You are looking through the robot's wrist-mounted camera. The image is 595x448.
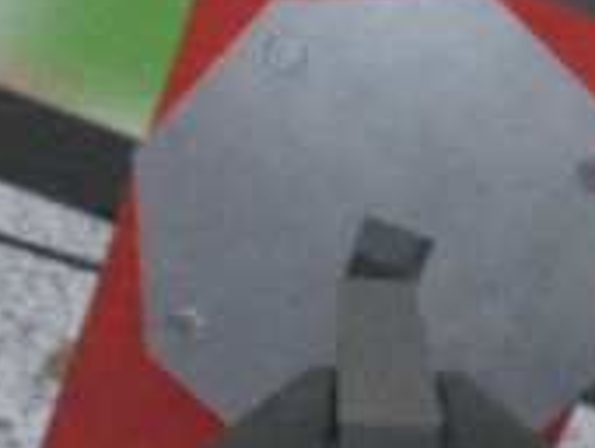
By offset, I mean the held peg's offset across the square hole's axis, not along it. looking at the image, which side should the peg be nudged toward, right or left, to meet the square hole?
right

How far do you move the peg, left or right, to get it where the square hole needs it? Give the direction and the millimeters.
1.5 mm right

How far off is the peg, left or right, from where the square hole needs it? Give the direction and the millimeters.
1.5 mm left

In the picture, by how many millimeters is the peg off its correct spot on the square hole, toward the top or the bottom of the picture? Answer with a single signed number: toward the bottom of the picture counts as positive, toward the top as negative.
+1.5 mm

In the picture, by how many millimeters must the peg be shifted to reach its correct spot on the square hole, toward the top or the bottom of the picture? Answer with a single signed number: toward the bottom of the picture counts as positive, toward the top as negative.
-1.5 mm

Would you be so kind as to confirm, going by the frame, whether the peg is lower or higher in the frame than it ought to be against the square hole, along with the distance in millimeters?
Lower, 1.5 mm

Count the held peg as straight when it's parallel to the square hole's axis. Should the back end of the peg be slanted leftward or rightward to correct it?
It should be slanted leftward.

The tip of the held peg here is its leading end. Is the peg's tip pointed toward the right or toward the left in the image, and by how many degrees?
Toward the left, 3°

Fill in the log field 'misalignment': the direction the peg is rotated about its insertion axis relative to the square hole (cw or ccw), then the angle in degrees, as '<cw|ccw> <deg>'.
ccw 19

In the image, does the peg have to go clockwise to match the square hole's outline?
Yes.

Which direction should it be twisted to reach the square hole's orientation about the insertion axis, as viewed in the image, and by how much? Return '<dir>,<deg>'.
clockwise,19
